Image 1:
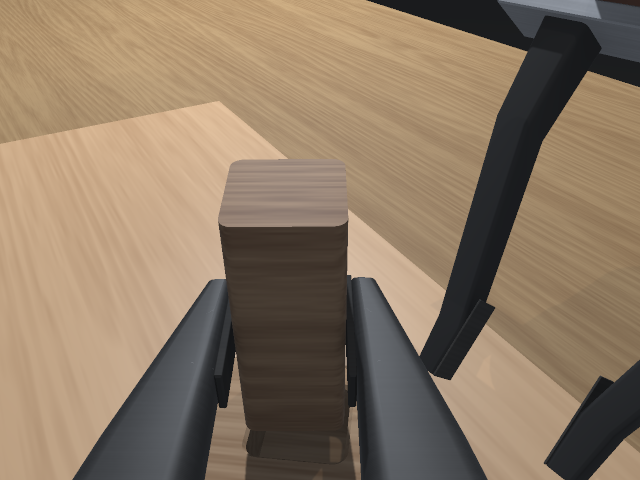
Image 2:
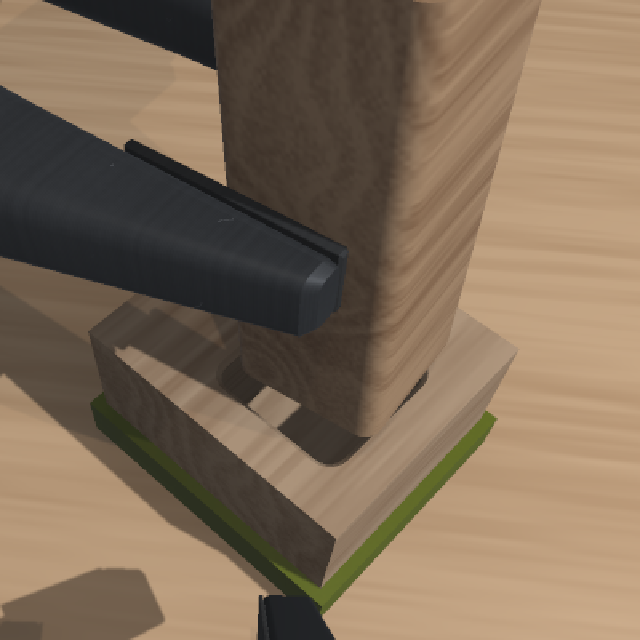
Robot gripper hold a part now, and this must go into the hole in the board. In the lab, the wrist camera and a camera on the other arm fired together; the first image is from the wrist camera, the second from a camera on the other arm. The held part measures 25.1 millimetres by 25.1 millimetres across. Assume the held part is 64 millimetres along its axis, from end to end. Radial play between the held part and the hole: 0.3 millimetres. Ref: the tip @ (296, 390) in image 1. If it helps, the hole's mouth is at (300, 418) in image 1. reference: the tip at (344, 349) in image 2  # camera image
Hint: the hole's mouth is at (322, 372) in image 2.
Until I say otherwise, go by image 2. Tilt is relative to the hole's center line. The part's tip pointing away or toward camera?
toward

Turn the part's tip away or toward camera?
away

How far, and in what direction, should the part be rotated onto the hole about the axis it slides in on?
7 degrees clockwise

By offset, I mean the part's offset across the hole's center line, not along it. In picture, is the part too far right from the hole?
Yes

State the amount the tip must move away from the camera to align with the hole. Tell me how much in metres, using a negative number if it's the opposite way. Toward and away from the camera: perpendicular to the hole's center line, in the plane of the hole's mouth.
0.0002

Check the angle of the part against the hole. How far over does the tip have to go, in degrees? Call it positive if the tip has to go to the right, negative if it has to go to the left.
-4°

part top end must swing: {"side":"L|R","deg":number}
{"side":"R","deg":4}
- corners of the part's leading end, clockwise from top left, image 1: (253, 355), (342, 354), (344, 430), (244, 431)
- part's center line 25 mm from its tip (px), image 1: (292, 324)
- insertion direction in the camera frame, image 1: [0.01, 0.84, 0.54]
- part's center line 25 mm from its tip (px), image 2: (356, 229)
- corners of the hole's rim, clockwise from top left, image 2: (213, 375), (314, 287), (430, 370), (331, 469)
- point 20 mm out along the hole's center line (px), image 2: (336, 294)
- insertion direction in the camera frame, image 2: [0.00, 0.45, 0.89]
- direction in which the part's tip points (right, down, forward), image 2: [0.07, 0.49, 0.87]
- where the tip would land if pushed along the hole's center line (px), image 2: (338, 376)
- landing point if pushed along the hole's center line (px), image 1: (297, 410)
